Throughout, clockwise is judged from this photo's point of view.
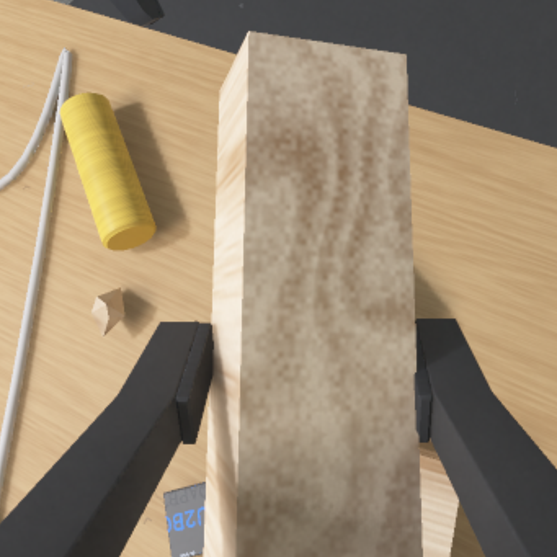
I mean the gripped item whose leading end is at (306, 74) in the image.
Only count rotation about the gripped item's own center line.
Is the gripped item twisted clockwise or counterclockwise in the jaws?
clockwise
